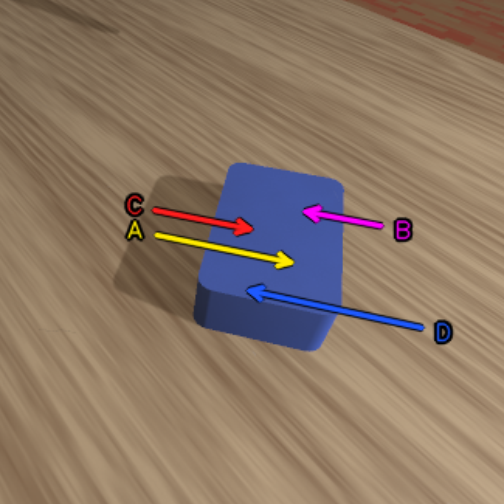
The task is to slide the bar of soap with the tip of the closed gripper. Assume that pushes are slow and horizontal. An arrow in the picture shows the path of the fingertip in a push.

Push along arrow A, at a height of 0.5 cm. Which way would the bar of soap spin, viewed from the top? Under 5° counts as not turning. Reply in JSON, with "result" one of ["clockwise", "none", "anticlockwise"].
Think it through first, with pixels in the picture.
The push goes from (156, 235) to (290, 262).
In the picture, it goes mostly right.
The center of mass is at (271, 248). Projected to the push's height, it's at (268, 258).
The push's line passes through the center of mass.
Pushing right, through the center of mass, slides it with almost no turn.
Answer: {"result": "none"}
